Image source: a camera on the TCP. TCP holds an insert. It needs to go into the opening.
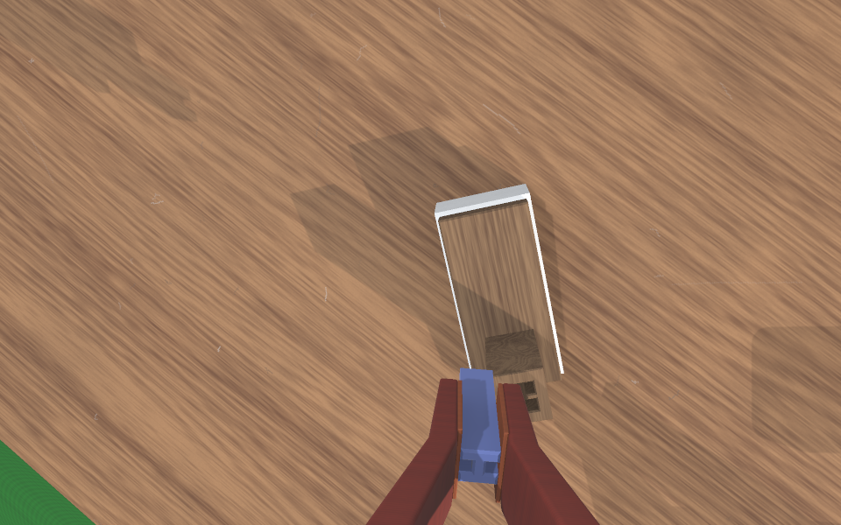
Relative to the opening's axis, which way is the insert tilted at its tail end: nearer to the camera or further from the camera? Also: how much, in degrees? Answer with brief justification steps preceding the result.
If it were straight, the insert would be seen about 25° from end-on
It's seen about 31° from end-on
Its tail end leans 31 - 25 = 6° further from the camera, so its tip points nearer to the camera
=> 6° further
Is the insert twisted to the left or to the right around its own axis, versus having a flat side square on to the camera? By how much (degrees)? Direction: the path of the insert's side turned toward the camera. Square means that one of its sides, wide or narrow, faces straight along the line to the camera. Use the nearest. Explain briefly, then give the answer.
Across its tip, its midline runs from (461, 380) to (488, 383)
Square to the camera, that would run from (461, 382) to (488, 381)
So it's rolled about 7° to the right
=> 7° right
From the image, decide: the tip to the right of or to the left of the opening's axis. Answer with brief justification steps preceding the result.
Tip at (474, 381), opening at (519, 398)
Gap along the axis ≈ 23.9 mm
Pushed straight in, it lands at (475, 352)
Its miss has a component of 41.3 px to the left
Scale that way ≈ 2.82 px/mm
Offset = 41.3 / 2.82 = 14.6 mm
=> Left
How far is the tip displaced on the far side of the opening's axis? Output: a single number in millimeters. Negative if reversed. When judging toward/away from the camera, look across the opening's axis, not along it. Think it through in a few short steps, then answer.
Tip at (474, 381), opening at (519, 398)
Gap along the axis ≈ 23.9 mm
Pushed straight in, it lands at (475, 352)
Its miss has a component of 48.0 px nearer to the camera
Scale that way ≈ 2.59 px/mm
Offset = 48.0 / 2.59 = 18.5 mm
=> -18.5
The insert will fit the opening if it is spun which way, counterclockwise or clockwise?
counterclockwise
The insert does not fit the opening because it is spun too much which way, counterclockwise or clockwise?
clockwise
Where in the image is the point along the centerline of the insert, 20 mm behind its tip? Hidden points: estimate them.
(476, 419)
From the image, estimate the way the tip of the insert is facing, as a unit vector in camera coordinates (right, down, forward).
[0.06, -0.35, 0.94]
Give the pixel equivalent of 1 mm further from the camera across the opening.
2.5
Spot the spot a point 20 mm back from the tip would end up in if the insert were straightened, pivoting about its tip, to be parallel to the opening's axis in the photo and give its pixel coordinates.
(474, 412)
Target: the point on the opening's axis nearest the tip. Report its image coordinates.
(524, 433)
